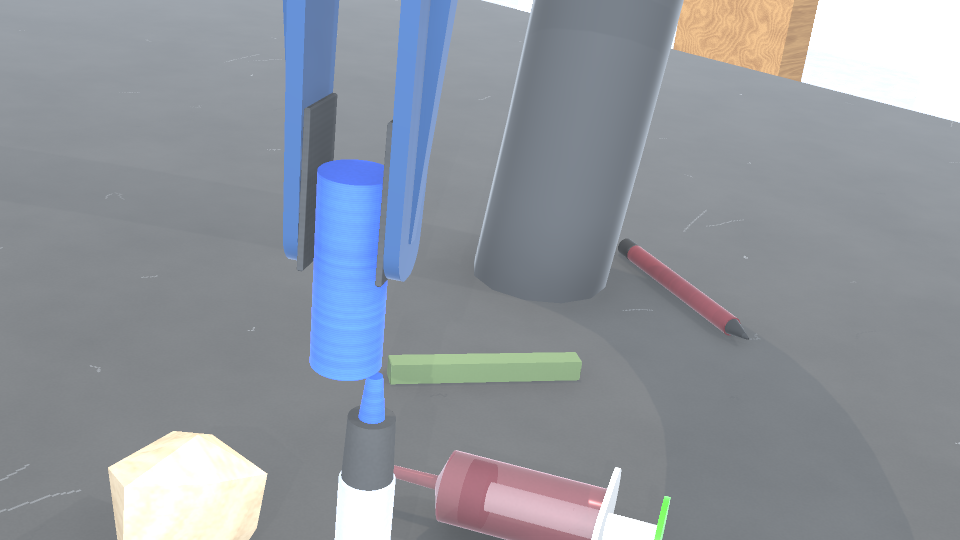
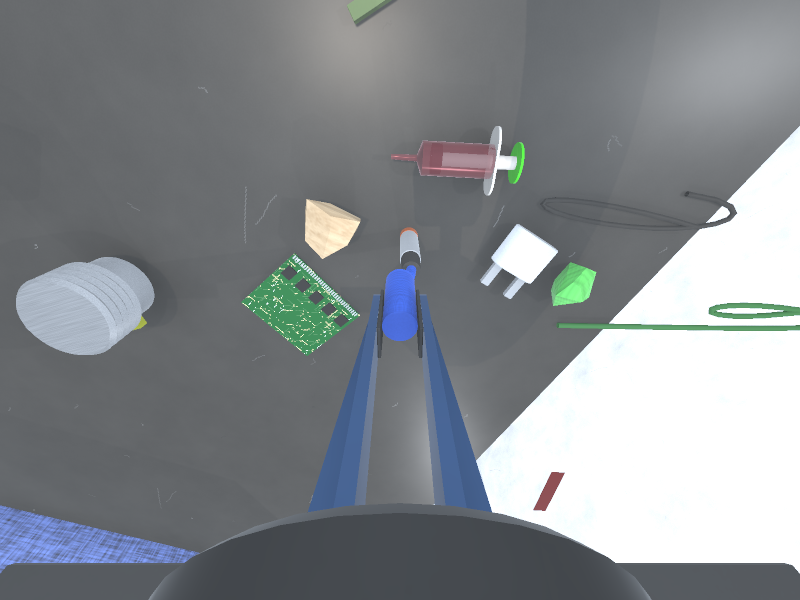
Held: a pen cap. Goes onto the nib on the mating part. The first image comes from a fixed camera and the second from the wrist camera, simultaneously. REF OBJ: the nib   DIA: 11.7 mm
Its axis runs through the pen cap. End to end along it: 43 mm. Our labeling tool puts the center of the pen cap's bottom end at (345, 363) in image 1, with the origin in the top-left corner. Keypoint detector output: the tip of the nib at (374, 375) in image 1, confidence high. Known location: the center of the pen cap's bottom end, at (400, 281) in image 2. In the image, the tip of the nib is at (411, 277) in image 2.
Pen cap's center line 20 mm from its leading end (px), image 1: (350, 278)
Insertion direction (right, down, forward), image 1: [-0.10, 0.91, 0.39]
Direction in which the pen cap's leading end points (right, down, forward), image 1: [-0.10, 0.91, 0.41]
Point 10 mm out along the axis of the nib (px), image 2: (412, 285)
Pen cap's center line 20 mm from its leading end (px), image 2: (400, 299)
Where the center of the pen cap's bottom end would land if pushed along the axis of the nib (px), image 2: (400, 279)
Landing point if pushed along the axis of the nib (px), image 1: (345, 372)
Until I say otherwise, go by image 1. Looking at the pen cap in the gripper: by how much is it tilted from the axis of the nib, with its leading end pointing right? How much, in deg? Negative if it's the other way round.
0
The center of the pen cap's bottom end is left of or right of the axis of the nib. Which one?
Left
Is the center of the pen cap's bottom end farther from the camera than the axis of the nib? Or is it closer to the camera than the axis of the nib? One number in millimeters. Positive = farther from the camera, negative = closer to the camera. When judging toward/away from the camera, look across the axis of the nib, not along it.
0.6
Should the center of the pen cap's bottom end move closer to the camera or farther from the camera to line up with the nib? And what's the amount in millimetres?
0.6 mm closer
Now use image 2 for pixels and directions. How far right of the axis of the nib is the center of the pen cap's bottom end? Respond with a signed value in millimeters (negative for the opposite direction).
-6.3
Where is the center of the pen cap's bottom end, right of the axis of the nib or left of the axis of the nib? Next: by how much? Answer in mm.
6.3 mm left
